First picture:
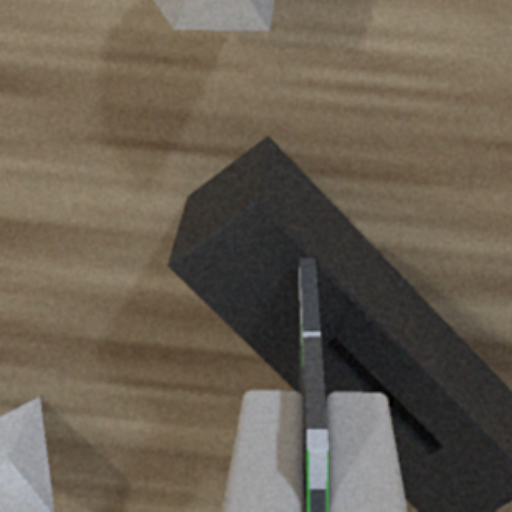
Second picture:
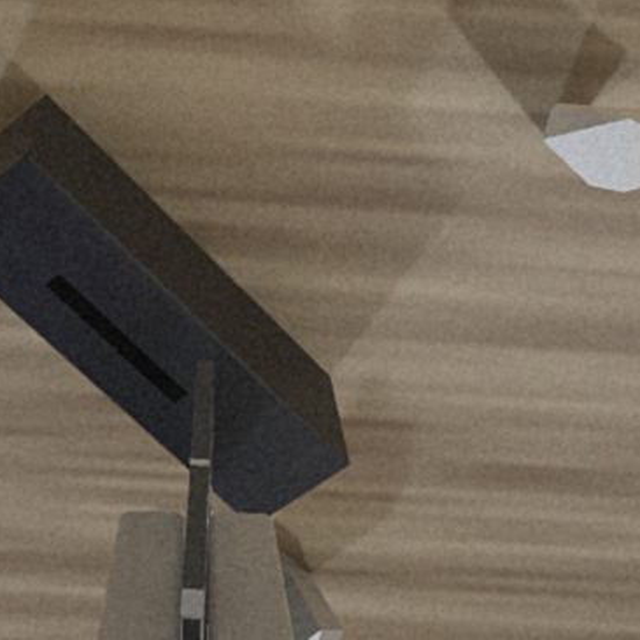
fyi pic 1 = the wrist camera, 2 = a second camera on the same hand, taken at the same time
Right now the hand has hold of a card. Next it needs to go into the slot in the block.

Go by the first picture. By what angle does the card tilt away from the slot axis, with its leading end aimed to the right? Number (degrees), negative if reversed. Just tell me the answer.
-4.1
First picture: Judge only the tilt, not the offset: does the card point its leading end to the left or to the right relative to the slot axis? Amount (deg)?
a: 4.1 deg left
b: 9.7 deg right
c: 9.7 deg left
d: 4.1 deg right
a
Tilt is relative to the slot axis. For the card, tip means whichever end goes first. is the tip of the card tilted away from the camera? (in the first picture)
yes
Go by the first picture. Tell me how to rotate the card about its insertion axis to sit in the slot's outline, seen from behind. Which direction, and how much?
Counterclockwise, 40.9 degrees
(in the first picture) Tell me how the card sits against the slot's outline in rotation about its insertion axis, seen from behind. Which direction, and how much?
Clockwise, 40.9 degrees
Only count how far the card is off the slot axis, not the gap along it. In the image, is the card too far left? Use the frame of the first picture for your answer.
Yes
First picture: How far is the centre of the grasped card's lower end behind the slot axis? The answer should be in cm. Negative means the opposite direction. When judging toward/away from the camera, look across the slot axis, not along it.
-1.24
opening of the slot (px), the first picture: (384, 397)
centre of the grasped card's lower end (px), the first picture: (307, 335)
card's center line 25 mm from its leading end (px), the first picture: (314, 491)
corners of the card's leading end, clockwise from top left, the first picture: (299, 257), (315, 257), (314, 409), (299, 410)
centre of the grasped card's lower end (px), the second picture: (204, 430)
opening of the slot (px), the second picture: (118, 340)
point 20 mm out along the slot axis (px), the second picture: (107, 467)
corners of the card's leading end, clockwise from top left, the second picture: (196, 358), (213, 359), (211, 497), (196, 496)
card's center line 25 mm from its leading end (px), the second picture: (195, 626)
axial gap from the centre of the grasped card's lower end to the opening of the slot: 0.23 cm
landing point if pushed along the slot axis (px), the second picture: (204, 417)
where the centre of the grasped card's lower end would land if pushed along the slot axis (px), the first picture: (308, 323)
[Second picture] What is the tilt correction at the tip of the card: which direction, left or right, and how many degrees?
Left, 3.9°
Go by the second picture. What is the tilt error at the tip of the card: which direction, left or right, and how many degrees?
Right, 3.9°
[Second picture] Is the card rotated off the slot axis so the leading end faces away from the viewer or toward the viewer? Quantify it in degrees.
toward, 3.8 deg
